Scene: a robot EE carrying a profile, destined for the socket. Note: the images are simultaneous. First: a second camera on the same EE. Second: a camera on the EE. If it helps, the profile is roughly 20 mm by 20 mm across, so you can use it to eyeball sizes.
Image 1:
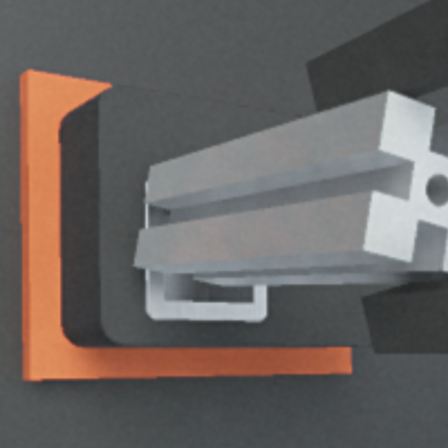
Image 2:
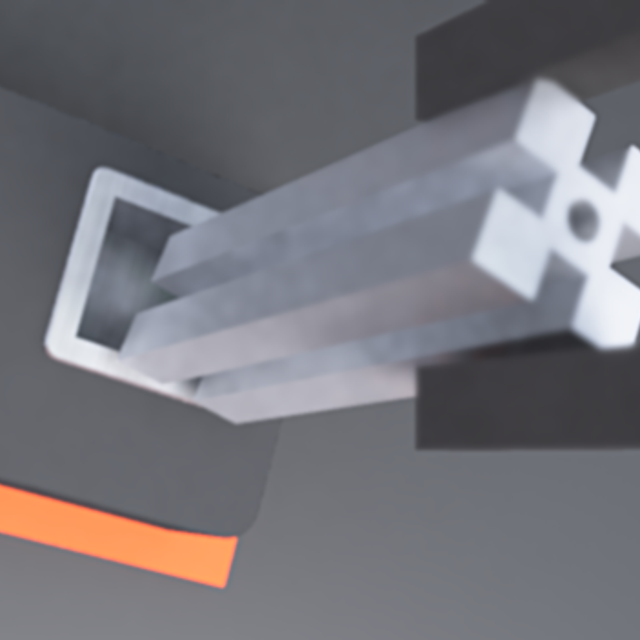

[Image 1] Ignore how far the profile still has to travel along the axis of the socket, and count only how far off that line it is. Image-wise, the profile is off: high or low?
High
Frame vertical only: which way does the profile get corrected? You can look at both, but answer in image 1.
Toward the bottom
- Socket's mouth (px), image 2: [164, 291]
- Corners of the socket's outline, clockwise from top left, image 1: [162, 196], [252, 205], [253, 303], [164, 300]
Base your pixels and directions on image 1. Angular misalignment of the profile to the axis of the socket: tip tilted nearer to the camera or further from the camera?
Further
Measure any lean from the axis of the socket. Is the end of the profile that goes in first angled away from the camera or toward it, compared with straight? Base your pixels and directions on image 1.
away
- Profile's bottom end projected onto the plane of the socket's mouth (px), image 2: [196, 332]
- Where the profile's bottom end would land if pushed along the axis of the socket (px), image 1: [182, 229]
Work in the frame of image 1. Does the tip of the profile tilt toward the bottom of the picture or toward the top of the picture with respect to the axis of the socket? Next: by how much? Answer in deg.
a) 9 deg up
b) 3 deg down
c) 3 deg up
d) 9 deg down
c
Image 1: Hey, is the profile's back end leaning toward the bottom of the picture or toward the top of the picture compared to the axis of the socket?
Down
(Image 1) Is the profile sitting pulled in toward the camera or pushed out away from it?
Pulled in toward the camera, 4.9 mm.
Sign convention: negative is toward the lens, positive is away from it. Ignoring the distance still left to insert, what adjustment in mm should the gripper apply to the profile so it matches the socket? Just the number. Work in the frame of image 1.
4.9
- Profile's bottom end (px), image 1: [188, 227]
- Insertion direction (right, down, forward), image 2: [-0.49, 0.00, 0.87]
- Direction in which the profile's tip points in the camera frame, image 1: [-0.53, -0.06, 0.85]
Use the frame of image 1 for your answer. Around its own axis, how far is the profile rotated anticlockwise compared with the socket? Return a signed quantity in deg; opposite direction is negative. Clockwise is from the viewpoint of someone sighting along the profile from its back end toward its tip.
-9
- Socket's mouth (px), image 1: [209, 251]
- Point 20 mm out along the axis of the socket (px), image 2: [215, 274]
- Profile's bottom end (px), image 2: [203, 331]
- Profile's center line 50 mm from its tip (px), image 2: [398, 274]
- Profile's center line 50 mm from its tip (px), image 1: [315, 208]
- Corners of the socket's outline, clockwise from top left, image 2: [115, 195], [248, 248], [212, 383], [74, 337]
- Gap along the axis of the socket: 2.7 mm
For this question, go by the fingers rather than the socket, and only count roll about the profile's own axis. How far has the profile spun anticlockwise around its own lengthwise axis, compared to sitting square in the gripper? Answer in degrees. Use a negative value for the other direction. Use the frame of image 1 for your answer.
-25
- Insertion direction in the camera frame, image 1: [-0.59, 0.01, 0.81]
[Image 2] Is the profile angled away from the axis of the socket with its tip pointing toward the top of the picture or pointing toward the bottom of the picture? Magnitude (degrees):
Down, 1 deg
